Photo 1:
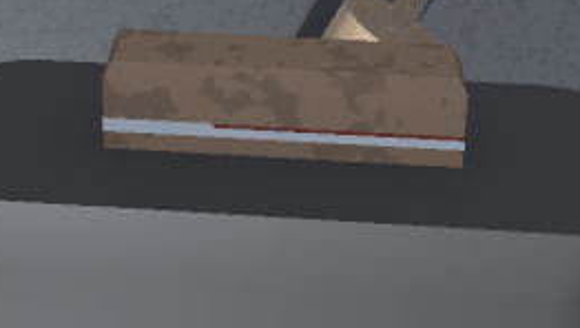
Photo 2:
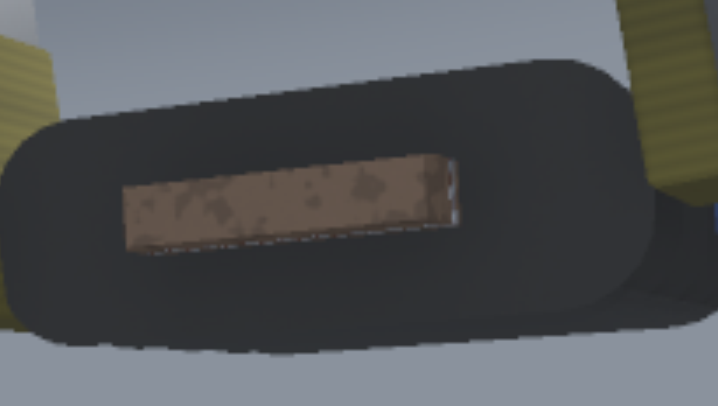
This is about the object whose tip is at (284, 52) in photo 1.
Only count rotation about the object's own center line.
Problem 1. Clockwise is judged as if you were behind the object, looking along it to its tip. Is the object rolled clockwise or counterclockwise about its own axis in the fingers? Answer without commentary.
Counterclockwise
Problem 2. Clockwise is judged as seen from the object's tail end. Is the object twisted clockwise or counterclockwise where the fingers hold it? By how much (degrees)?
Counterclockwise, 6°
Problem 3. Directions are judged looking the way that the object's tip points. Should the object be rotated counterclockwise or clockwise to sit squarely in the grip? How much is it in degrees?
Clockwise, 6°
